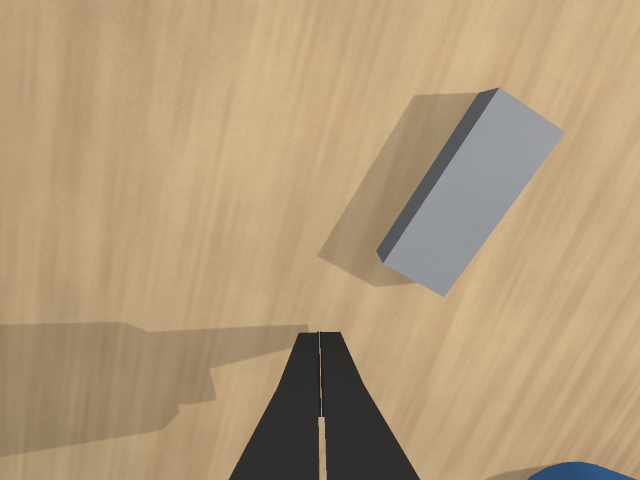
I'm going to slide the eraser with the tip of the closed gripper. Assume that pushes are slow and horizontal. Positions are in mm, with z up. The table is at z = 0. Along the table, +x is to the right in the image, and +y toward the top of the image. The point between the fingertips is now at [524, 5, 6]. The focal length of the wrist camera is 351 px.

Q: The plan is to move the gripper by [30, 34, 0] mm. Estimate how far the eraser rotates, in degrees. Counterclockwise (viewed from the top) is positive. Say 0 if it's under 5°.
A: 0

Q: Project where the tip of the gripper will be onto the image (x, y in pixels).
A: [419, 239]
